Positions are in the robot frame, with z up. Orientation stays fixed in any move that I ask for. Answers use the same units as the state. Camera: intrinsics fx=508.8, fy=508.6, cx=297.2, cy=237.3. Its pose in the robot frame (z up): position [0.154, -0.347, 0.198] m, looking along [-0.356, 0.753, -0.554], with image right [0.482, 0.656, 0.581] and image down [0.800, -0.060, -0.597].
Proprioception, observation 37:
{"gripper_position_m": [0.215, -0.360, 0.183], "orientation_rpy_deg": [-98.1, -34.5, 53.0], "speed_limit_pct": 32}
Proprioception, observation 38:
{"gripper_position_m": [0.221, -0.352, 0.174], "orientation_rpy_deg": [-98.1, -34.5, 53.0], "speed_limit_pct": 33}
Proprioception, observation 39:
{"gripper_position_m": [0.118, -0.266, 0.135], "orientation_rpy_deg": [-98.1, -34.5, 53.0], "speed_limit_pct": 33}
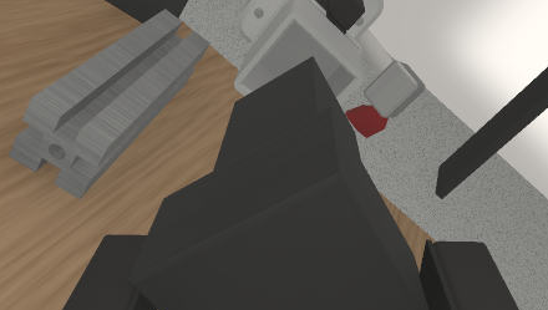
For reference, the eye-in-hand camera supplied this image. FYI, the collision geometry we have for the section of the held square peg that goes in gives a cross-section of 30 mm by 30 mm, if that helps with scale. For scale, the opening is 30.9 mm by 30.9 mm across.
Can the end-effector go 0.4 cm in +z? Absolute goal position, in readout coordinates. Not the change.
[0.118, -0.266, 0.139]
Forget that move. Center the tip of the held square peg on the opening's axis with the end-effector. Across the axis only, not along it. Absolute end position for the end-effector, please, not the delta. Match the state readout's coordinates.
[0.117, -0.267, 0.136]
